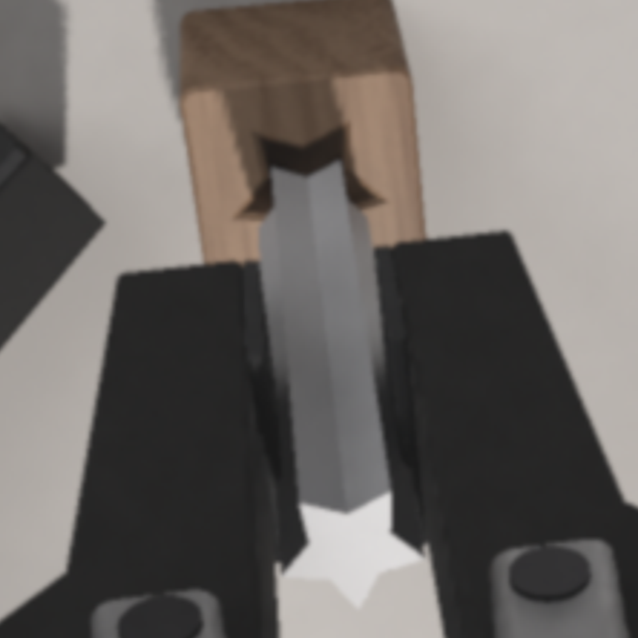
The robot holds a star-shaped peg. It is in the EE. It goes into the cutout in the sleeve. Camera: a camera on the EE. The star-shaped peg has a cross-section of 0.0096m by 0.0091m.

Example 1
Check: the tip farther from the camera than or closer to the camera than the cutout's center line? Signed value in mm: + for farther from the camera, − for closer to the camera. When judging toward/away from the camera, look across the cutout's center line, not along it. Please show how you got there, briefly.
Tip at (310, 206), cutout at (308, 187)
Gap along the axis ≈ 2.0 mm
Pushed straight in, it lands at (309, 196)
Its miss has a component of 9.5 px farther from the camera
Scale that way ≈ 10.32 px/mm
Offset = 9.5 / 10.32 = 0.9 mm
Final answer: +0.9
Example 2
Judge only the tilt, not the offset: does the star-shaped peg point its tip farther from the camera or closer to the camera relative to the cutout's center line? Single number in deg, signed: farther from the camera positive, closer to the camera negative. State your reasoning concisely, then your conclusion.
If it were straight, the star-shaped peg would be seen about 26° from end-on
It's seen about 26° from end-on
Its rear end leans 26 - 26 = 0°
Final answer: 0
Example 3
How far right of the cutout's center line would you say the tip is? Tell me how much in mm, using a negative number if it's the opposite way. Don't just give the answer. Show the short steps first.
Tip at (310, 206), cutout at (308, 187)
Gap along the axis ≈ 2.0 mm
Pushed straight in, it lands at (309, 196)
Its miss has a component of 0.4 px right
Scale that way ≈ 11.47 px/mm
Offset = 0.4 / 11.47 = 0.0 mm
Final answer: 0.0
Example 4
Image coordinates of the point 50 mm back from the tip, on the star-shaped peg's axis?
(349, 534)
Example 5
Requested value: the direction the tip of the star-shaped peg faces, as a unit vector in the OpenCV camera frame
[-0.16, -0.50, 0.85]
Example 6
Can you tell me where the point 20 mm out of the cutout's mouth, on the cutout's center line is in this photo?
(320, 295)
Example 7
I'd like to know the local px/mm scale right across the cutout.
11.5
